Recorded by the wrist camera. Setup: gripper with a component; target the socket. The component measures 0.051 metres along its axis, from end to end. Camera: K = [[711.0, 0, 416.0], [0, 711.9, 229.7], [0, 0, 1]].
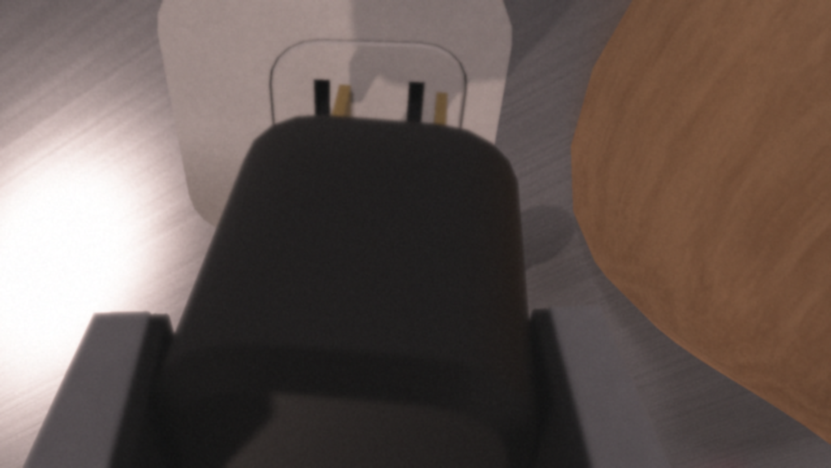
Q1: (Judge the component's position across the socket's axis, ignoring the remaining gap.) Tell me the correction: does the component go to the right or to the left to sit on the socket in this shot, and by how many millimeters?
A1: To the left, 3 millimeters
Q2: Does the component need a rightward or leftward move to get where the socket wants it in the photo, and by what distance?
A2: Leftward, 3 mm
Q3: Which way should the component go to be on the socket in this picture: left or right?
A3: left
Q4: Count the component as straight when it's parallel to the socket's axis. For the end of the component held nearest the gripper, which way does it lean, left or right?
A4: left
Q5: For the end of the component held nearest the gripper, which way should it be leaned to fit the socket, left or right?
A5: right
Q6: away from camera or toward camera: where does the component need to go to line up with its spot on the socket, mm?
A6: away from camera, 1 mm
